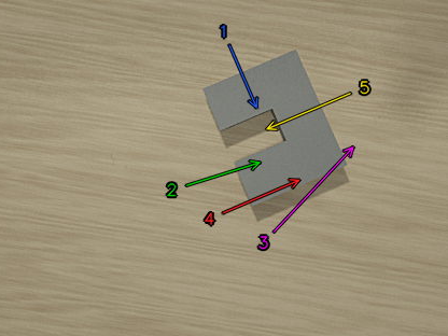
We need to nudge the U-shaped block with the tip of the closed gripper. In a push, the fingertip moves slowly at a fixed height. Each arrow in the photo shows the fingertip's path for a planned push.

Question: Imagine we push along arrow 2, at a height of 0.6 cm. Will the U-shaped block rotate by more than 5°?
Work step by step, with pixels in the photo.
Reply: The push goes from (186, 185) to (259, 162).
In the photo, it goes mostly right.
The center of mass is at (277, 125).
The push's line passes below the center of mass.
Pushing right, below the center of mass, turns it counterclockwise.
Answer: Yes
